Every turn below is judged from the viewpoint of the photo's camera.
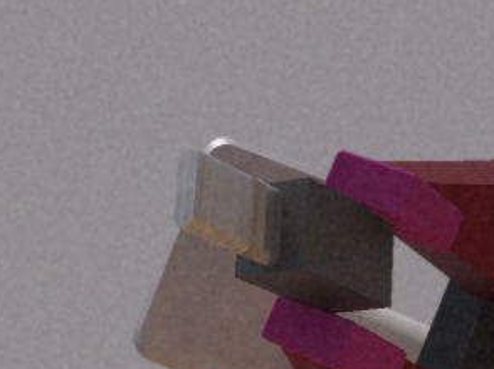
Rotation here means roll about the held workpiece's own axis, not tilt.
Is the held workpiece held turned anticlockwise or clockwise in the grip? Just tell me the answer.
anticlockwise
